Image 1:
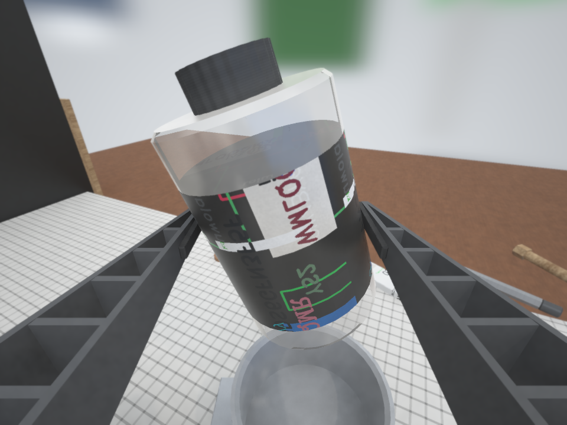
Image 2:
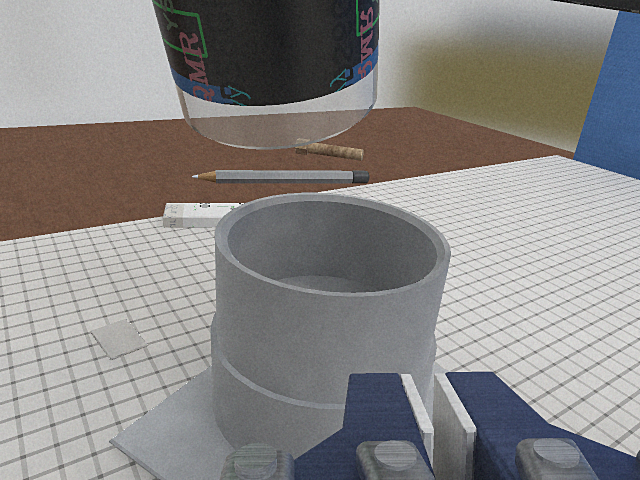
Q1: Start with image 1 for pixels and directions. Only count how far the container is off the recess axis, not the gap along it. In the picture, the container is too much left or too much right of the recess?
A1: Too much left

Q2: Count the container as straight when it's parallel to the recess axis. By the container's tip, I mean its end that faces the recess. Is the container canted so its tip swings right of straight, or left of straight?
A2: Right

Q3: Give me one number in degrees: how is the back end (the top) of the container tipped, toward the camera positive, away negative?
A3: +5°

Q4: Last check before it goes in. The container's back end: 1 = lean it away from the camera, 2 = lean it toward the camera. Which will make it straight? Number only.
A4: 1

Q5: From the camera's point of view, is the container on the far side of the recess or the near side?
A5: The far side
